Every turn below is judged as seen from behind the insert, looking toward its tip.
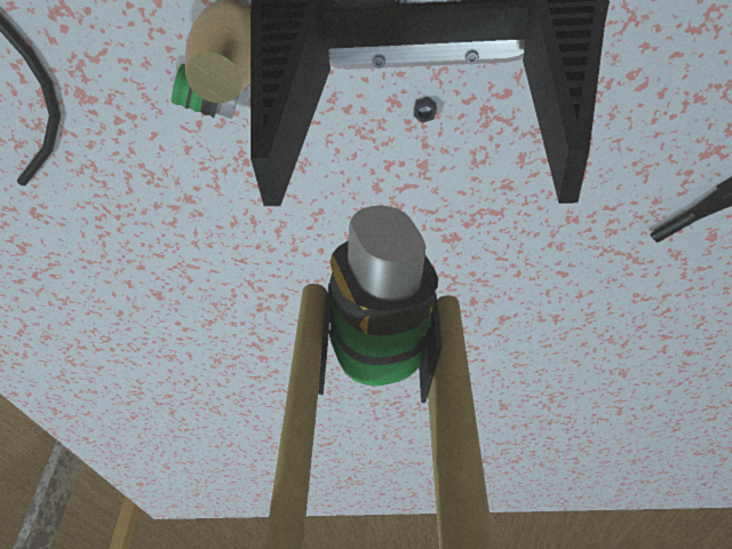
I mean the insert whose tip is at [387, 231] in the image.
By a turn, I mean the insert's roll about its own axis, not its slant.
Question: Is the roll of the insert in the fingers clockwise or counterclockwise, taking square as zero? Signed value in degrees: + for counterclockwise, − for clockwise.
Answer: -20.3

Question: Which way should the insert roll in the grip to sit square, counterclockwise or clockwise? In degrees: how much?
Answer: Counterclockwise, 20.3°
